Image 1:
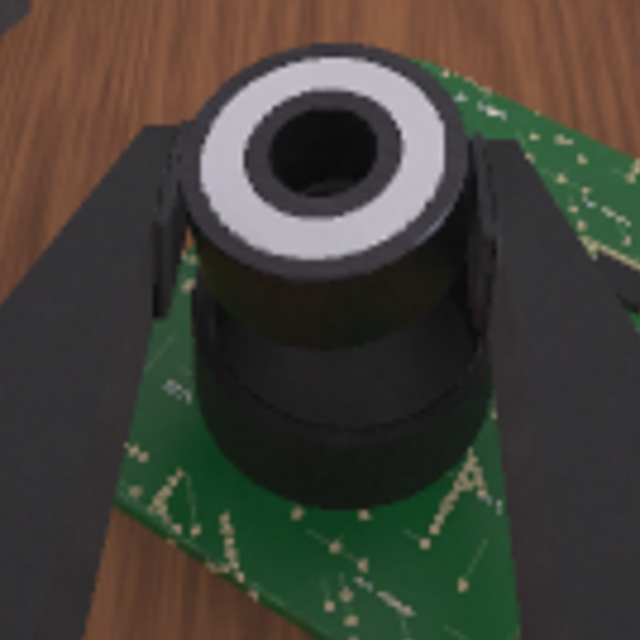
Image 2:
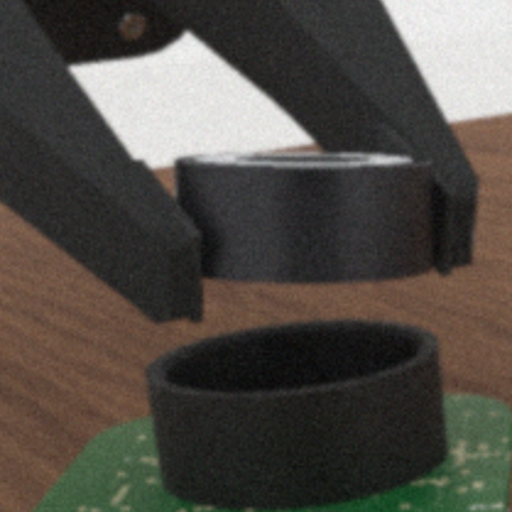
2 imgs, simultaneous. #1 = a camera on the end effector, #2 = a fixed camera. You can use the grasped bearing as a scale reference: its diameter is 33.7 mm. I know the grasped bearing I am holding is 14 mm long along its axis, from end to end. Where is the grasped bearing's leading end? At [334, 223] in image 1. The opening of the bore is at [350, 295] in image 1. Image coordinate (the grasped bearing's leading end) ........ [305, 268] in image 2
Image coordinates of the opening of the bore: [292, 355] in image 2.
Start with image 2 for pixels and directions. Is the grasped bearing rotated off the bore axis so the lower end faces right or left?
Left
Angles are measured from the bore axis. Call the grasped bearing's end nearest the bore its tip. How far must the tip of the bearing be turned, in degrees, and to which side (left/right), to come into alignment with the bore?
6 degrees, right
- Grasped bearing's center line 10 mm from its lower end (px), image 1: [326, 173]
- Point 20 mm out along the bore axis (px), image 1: [357, 195]
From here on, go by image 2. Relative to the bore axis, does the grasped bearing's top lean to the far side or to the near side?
Far side
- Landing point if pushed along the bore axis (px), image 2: [315, 354]
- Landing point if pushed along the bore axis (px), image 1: [331, 280]
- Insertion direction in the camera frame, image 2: [0.08, 0.93, 0.35]
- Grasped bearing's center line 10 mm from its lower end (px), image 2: [304, 191]
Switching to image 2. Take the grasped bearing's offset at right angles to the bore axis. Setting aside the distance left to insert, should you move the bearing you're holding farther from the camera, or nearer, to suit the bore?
Farther
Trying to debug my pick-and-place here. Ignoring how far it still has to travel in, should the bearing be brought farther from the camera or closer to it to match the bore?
Farther
